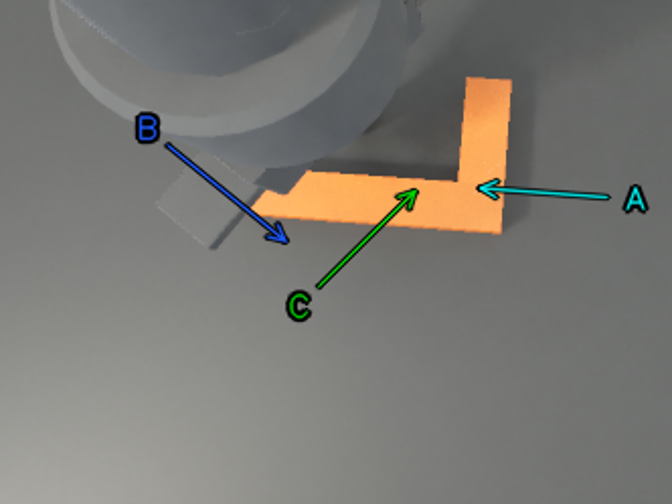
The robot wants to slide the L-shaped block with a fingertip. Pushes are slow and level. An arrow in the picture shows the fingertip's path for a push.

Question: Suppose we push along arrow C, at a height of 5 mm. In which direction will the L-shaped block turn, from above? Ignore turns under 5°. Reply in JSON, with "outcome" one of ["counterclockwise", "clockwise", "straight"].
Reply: {"outcome": "straight"}
